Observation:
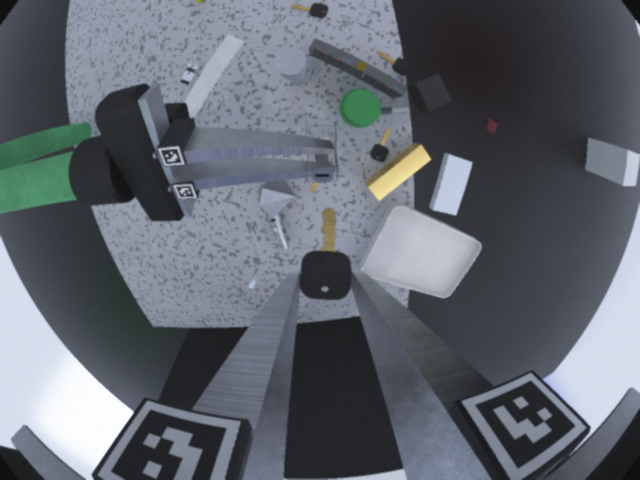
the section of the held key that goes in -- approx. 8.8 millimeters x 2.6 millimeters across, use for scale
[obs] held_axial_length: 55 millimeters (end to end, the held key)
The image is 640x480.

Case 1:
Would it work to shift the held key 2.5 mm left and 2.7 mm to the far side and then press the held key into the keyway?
Not yet. That move goes the wrong way. Tilt the held key's rear end 5 deg right, pivoting on its tip. Move the held key 2.5 mm left and 2.7 mm to the near side. Then guide it straight in.

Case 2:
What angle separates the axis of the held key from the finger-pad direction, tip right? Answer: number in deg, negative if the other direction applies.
5
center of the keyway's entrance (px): [322, 175]
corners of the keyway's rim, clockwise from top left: [315, 174], [329, 173], [329, 176], [315, 177]
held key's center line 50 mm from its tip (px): [324, 288]
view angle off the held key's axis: 53 deg
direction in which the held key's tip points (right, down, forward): [0.06, -0.86, 0.50]
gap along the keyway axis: 26.5 mm
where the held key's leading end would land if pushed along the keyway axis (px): [326, 178]
